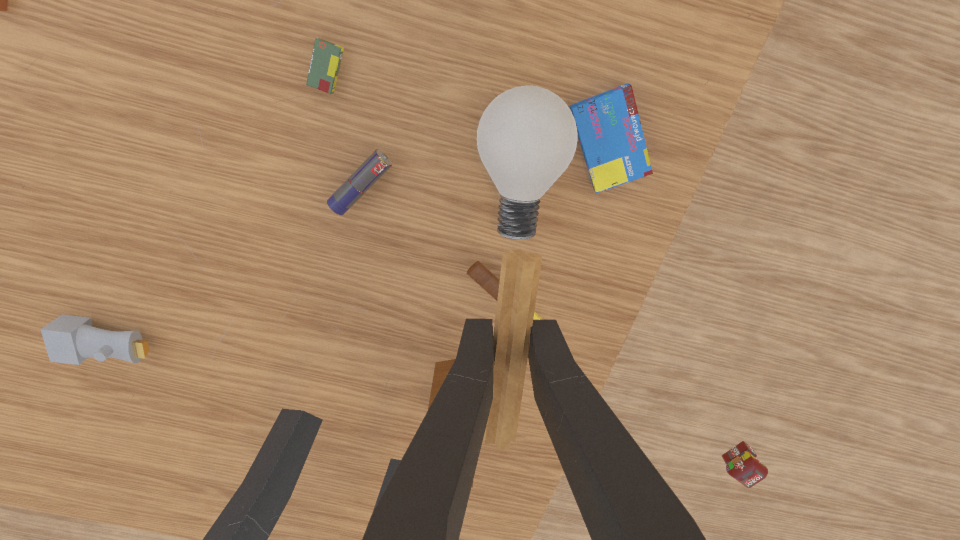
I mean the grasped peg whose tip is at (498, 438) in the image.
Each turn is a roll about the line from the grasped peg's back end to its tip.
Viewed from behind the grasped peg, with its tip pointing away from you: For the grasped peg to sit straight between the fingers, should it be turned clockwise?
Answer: yes
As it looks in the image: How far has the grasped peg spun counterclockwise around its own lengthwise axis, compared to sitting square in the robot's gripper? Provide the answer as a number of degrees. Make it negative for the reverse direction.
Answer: 17
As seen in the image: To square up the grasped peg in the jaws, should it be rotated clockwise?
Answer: yes
